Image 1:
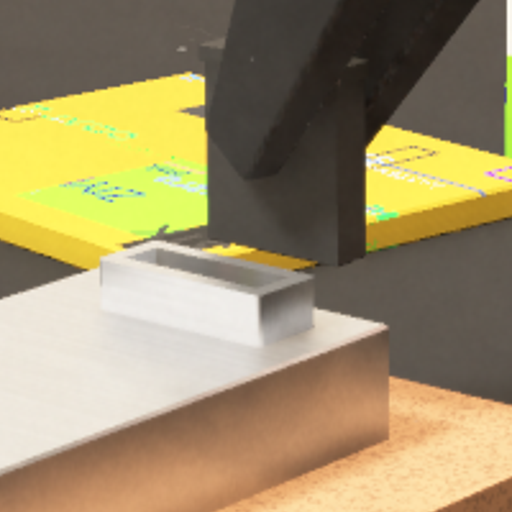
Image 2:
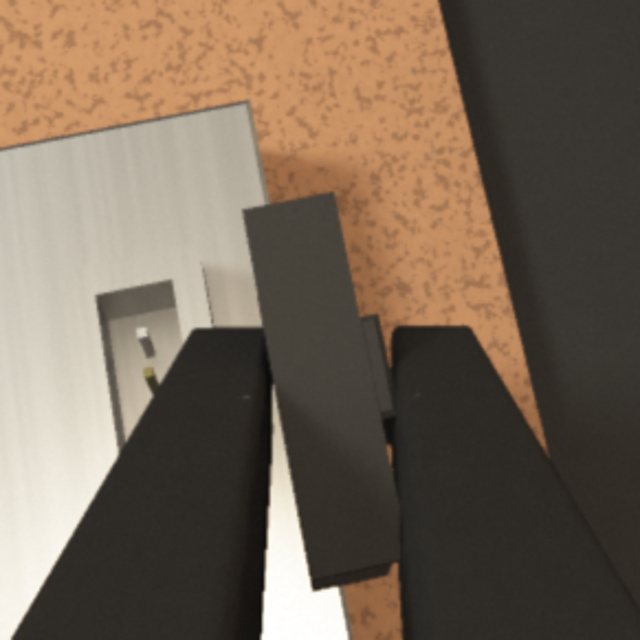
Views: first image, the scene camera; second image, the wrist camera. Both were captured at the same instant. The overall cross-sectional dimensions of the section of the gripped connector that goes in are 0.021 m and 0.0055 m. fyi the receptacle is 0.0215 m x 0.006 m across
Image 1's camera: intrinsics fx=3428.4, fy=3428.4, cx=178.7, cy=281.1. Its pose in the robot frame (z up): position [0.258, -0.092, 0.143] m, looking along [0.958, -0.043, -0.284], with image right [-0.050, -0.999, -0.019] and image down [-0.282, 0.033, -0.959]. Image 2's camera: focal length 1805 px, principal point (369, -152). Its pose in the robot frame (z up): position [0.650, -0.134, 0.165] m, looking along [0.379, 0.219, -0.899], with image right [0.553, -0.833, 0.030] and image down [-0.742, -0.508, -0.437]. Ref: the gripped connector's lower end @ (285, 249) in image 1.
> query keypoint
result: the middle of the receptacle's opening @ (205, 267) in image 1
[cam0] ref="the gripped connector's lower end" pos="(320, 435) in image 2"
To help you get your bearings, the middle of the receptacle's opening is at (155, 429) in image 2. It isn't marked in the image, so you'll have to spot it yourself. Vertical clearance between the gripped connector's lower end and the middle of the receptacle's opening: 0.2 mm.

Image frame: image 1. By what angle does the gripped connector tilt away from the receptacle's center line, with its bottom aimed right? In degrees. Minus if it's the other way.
0

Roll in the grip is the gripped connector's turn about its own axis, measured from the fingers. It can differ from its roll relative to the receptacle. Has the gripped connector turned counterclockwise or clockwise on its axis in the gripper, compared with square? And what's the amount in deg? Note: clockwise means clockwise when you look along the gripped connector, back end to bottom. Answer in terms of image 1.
11° counterclockwise

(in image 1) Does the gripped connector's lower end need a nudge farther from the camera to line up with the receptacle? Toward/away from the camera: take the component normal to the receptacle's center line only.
no

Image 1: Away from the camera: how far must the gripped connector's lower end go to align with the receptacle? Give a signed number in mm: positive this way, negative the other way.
-7.1

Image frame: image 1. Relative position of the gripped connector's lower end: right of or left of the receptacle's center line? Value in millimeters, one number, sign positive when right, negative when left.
9.9

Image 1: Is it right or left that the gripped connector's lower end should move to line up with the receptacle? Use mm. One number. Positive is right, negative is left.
-9.9

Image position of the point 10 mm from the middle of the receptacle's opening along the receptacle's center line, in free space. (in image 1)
(204, 188)

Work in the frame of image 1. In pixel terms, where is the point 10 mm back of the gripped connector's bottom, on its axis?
(284, 171)

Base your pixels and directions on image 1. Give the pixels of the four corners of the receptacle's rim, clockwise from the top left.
(124, 257), (156, 247), (288, 277), (256, 288)

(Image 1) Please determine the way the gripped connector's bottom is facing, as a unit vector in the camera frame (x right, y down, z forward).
[0.02, 0.96, 0.28]

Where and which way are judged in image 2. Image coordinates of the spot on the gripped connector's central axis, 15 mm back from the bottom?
(321, 402)

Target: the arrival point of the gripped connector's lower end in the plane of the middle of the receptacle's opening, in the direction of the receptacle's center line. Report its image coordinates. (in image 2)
(320, 435)

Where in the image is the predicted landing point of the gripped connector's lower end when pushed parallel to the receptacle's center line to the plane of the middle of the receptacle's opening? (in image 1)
(285, 250)

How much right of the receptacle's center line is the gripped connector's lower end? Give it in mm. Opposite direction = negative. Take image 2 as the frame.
12.2
